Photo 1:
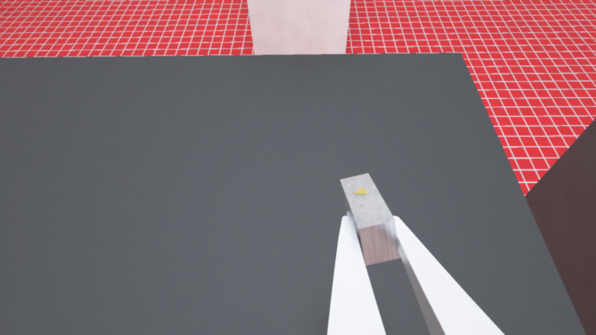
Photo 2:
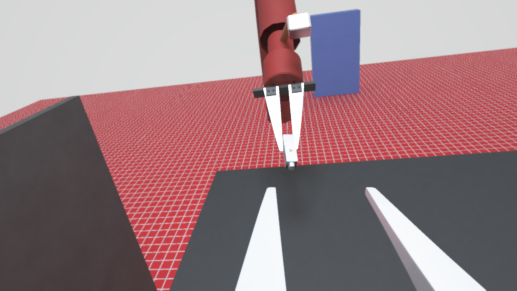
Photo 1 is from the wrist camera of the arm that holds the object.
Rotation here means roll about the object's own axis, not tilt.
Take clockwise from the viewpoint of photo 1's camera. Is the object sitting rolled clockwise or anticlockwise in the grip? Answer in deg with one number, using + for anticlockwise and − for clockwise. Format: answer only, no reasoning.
13
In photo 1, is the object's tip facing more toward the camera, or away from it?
Away
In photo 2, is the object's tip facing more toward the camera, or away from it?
Toward
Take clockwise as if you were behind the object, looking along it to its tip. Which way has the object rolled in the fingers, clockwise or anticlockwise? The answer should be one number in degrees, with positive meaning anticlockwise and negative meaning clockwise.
13
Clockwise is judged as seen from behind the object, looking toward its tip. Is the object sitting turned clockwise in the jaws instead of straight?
No
